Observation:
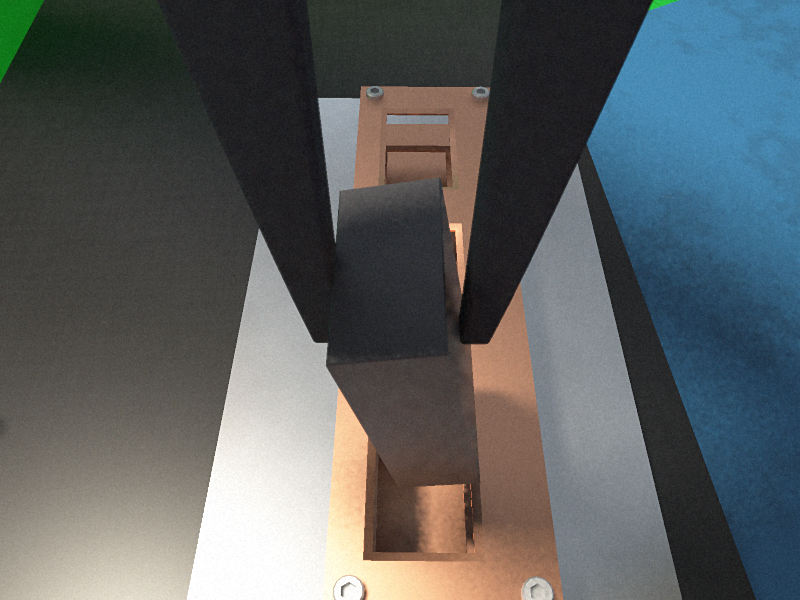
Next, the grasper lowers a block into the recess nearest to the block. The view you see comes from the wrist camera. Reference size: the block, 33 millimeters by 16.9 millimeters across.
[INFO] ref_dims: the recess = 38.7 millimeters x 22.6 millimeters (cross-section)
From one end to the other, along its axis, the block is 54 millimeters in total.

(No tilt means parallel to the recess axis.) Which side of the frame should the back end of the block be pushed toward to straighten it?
Right

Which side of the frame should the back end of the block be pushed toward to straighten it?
Right

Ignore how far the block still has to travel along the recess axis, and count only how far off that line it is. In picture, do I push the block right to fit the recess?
No

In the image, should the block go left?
Yes

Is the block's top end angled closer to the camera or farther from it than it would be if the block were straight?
It's angled closer to the camera.

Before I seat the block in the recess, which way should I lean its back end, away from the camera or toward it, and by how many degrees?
Away from the camera, by 3.6 degrees.

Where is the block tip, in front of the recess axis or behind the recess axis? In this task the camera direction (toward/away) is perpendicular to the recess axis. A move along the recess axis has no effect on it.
Behind
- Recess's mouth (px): (422, 466)
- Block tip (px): (436, 411)
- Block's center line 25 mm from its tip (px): (418, 356)
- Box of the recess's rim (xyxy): [372, 393, 475, 552]
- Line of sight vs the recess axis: 21.8 degrees
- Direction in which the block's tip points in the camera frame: [0.18, 0.55, 0.81]
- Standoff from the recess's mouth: 18.1 mm
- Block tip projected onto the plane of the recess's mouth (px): (433, 445)
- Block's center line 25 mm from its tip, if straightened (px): (443, 351)
